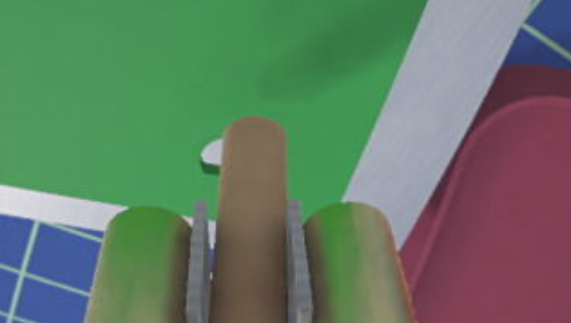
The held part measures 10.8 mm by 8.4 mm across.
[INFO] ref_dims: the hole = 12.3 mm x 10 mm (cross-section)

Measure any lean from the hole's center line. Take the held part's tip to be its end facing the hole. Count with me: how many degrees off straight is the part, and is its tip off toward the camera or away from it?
9 degrees, toward the camera.

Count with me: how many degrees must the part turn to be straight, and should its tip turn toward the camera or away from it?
9 degrees, away from the camera.

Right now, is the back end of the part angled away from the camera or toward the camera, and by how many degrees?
Away from the camera, 9 degrees

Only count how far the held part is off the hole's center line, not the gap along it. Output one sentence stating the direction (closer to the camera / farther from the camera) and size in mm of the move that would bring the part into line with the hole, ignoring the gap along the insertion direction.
Move it 12 mm farther from the camera.

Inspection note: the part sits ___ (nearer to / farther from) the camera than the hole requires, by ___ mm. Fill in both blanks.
Nearer to, 12 mm

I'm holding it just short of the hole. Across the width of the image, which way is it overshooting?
To the right.

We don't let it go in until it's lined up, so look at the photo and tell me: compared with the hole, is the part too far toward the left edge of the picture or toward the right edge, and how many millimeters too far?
Toward the right edge, 4 mm

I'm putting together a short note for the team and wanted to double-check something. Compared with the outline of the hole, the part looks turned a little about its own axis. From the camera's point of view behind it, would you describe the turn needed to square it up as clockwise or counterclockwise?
Clockwise

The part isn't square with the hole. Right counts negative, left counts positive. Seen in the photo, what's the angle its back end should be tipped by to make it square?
-2°

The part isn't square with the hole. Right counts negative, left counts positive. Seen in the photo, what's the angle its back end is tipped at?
2°

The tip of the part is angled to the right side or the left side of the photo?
It is angled to the right side.
